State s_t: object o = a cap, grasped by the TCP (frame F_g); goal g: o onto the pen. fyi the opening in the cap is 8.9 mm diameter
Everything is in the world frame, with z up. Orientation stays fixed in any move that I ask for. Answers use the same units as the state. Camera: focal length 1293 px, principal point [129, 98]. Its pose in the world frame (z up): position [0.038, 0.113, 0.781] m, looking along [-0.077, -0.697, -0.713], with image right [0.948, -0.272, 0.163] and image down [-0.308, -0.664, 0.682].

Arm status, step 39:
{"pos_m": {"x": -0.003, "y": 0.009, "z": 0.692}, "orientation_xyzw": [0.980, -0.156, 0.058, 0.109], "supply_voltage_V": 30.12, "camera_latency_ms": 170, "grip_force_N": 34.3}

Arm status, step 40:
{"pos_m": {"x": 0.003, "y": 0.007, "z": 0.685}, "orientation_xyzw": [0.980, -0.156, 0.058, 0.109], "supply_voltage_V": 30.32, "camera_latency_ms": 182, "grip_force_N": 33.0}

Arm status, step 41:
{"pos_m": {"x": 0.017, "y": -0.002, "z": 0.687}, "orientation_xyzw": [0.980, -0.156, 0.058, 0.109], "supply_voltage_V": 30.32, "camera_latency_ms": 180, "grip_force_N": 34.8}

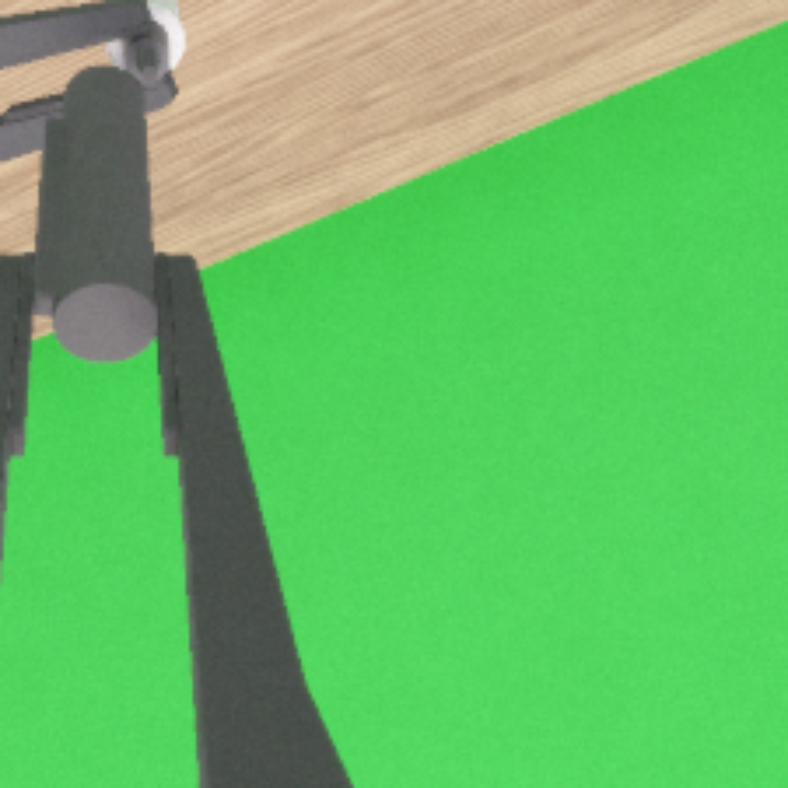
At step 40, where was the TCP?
{"x": 0.003, "y": 0.007, "z": 0.685}
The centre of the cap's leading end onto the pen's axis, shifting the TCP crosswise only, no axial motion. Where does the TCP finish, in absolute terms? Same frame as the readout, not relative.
{"x": 0.024, "y": -0.001, "z": 0.687}
